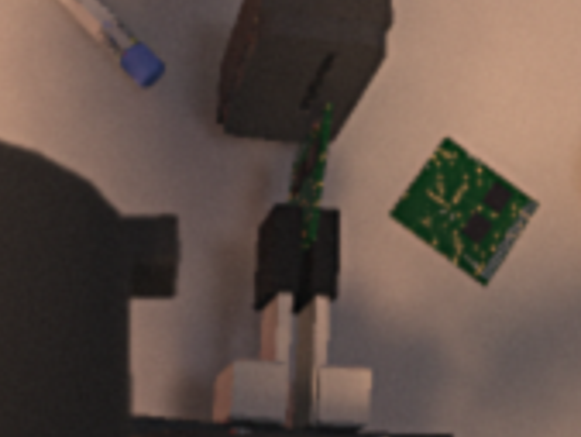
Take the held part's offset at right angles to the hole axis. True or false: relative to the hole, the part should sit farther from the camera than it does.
False
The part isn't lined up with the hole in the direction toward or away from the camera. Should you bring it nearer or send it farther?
Nearer
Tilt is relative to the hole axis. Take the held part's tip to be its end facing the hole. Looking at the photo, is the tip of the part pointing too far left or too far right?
It's pointing too far right.
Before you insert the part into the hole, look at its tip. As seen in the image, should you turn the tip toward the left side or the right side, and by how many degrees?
The left side, 6 degrees
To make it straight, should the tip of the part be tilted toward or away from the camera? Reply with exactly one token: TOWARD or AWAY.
TOWARD
